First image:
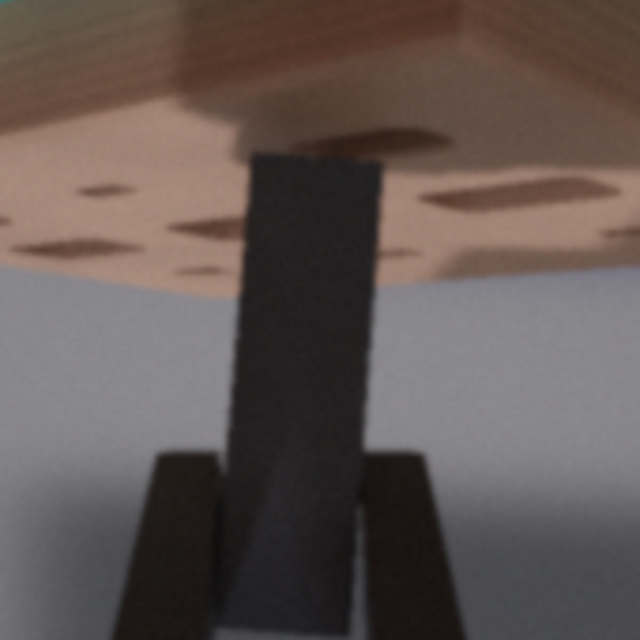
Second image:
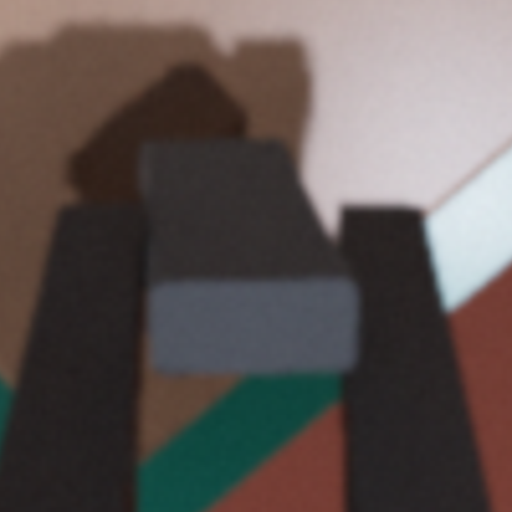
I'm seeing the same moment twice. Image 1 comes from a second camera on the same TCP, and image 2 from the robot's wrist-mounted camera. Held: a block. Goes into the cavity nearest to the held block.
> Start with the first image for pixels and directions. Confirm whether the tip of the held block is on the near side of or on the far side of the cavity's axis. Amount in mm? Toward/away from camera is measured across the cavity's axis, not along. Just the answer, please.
near side, 2 mm

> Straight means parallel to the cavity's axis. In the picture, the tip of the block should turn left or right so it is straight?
left

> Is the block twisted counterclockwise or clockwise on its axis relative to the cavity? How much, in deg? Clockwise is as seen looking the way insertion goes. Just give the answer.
clockwise, 40.8°

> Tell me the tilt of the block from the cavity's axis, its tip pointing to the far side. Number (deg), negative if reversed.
1.2
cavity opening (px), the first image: (369,147)
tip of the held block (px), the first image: (317,163)
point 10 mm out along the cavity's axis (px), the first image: (367,238)
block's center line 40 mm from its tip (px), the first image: (287,538)
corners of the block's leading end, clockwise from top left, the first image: (249,150), (386,161), (381,176), (251,165)
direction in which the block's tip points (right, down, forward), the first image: [0.08, -0.99, 0.10]
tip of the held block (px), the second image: (215,172)
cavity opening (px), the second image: (157,150)
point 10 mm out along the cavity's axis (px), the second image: (155,170)
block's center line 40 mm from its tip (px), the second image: (244,288)
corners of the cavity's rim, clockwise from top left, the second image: (54,170), (192,52), (261,130), (123,247)
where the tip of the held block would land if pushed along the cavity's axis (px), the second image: (215,167)
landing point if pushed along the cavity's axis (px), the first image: (318,142)

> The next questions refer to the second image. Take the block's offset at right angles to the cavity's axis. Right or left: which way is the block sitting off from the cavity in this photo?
right

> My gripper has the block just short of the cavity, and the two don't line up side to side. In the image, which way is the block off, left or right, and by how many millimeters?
Right, 6 mm
